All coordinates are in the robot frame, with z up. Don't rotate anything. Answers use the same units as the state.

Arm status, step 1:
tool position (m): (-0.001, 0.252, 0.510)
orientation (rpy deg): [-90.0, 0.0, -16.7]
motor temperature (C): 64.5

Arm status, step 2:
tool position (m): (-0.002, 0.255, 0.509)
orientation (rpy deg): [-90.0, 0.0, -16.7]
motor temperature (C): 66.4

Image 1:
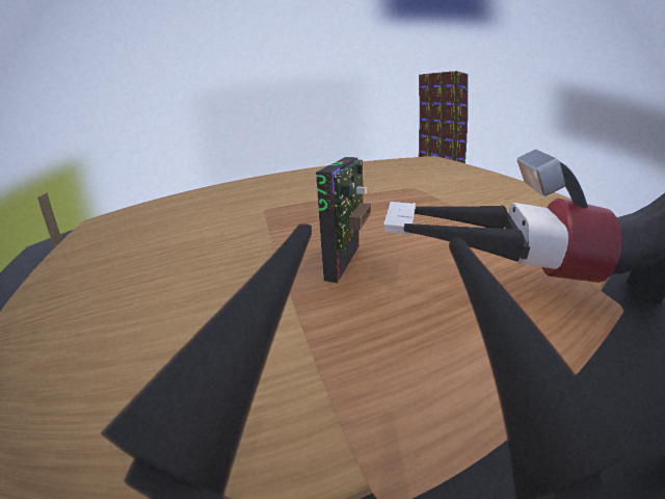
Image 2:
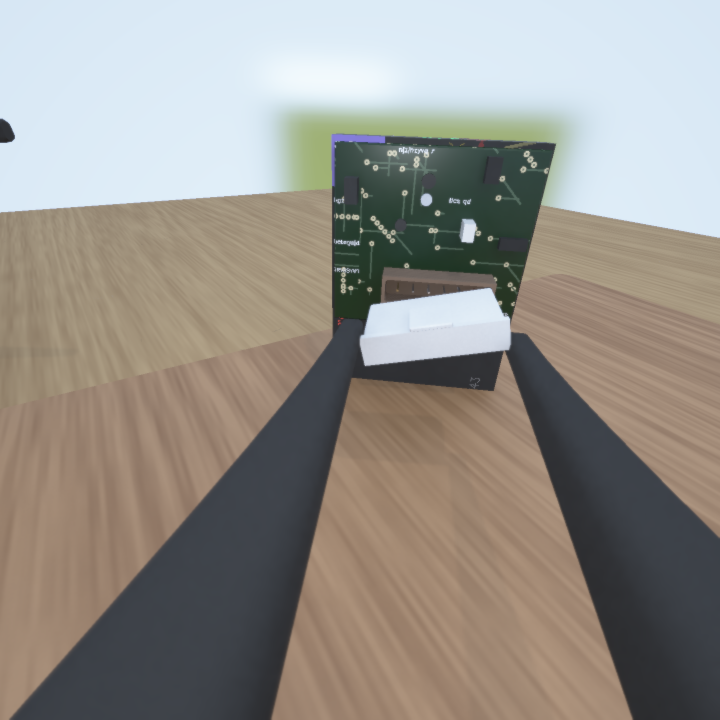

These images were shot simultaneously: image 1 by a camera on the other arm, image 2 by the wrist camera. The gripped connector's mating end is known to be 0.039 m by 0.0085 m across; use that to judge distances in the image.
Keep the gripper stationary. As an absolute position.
(-0.002, 0.255, 0.509)
